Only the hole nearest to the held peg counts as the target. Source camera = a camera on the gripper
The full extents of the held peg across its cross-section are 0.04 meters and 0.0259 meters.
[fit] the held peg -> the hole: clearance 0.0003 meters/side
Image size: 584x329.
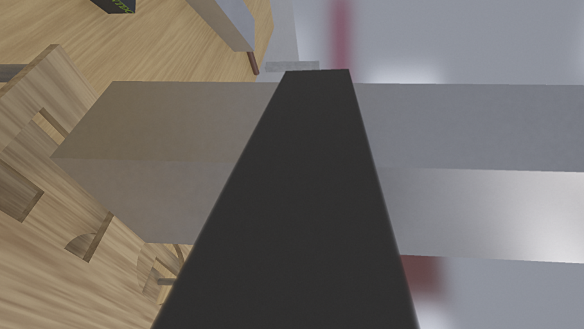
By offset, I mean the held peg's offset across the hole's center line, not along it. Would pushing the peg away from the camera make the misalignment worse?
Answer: No
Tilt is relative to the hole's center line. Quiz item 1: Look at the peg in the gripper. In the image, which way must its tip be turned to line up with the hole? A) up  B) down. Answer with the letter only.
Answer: B
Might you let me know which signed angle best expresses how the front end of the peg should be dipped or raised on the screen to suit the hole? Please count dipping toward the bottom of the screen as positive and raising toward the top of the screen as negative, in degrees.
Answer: +1.6°
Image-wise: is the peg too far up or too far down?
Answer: Too far up
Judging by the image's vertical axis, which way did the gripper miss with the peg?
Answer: Up
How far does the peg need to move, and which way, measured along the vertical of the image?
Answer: 6.6 mm toward the bottom
